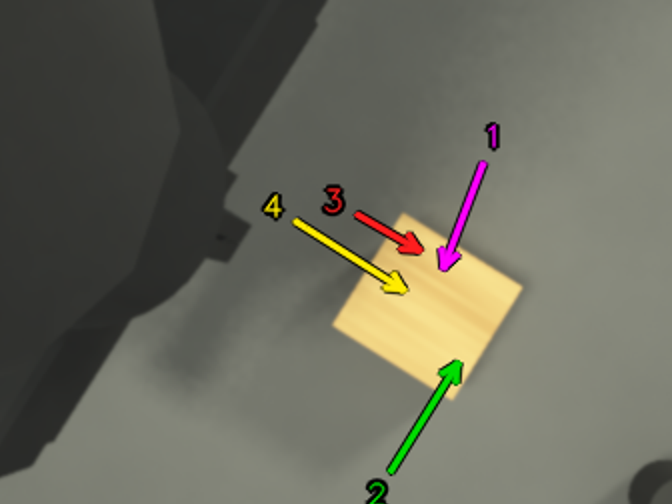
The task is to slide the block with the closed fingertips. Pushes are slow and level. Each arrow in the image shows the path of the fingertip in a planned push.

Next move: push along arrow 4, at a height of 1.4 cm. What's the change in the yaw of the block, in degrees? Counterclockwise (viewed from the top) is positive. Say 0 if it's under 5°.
0

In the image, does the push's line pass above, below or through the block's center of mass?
Through it

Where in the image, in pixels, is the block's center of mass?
[429, 306]

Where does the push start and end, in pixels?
From [296, 221] to [403, 289]
